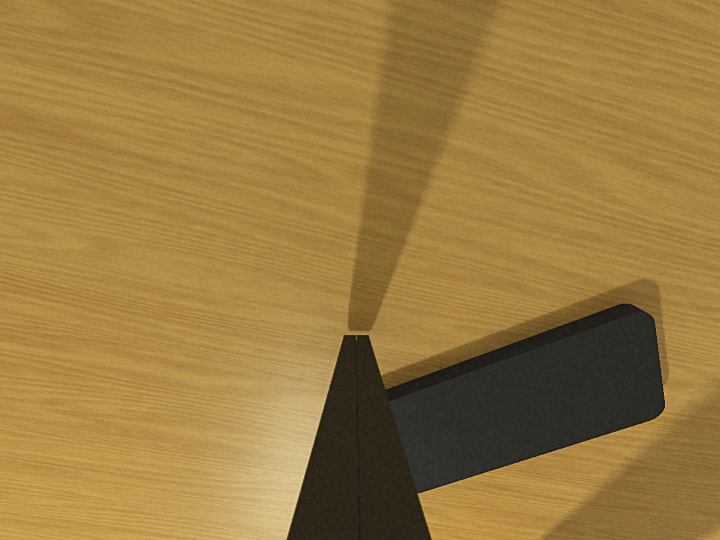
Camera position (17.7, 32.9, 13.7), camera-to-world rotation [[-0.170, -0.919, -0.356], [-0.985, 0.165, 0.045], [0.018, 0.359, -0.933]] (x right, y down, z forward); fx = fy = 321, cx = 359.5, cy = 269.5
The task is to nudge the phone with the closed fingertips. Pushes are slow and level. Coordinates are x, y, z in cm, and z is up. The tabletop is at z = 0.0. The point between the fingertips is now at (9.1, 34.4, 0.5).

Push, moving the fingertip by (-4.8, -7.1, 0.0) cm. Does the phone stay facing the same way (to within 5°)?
Yes

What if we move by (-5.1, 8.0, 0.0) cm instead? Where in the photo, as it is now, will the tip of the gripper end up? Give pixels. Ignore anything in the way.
(228, 442)

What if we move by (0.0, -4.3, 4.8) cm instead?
(481, 401)

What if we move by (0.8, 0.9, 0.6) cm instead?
(334, 337)
